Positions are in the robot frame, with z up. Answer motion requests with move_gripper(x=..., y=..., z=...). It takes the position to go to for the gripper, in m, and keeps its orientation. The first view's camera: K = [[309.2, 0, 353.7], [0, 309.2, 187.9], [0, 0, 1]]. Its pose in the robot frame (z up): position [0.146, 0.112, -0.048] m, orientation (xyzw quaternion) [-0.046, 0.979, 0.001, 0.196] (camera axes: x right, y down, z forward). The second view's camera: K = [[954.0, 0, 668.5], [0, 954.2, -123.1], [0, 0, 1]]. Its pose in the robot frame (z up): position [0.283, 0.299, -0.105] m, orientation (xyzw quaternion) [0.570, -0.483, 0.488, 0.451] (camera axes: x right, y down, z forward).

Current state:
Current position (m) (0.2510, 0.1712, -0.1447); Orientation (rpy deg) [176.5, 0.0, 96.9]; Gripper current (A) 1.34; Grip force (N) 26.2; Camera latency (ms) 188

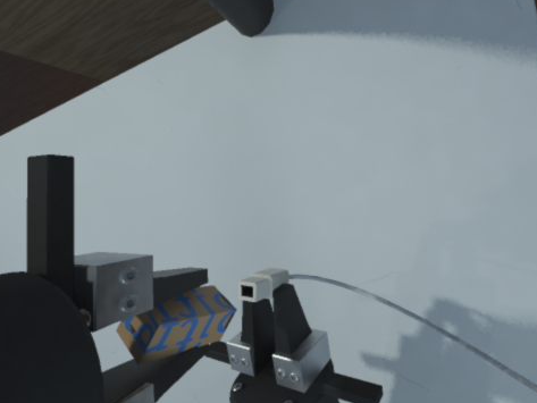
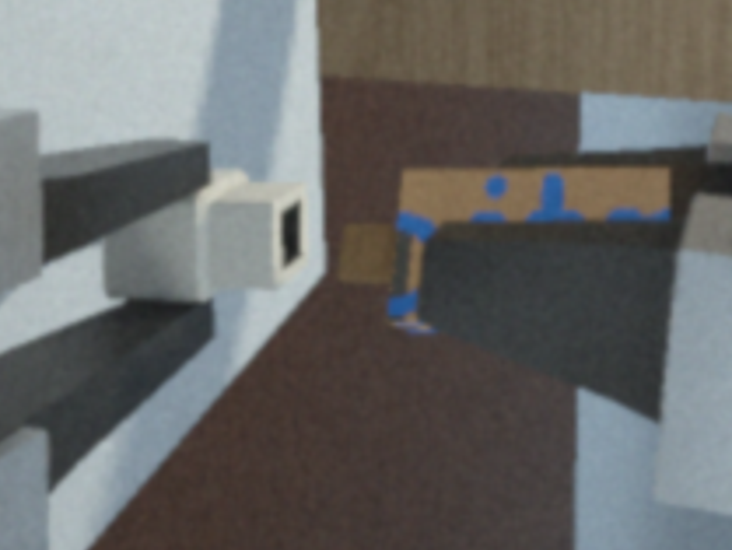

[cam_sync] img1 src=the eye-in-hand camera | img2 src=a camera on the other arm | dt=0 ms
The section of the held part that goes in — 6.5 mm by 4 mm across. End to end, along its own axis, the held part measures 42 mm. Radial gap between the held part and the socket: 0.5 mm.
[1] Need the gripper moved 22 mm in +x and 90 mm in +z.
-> move_gripper(x=0.2730, y=0.1712, z=-0.0547)

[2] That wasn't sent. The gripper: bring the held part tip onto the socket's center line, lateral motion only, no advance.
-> move_gripper(x=0.2520, y=0.1660, z=-0.1447)
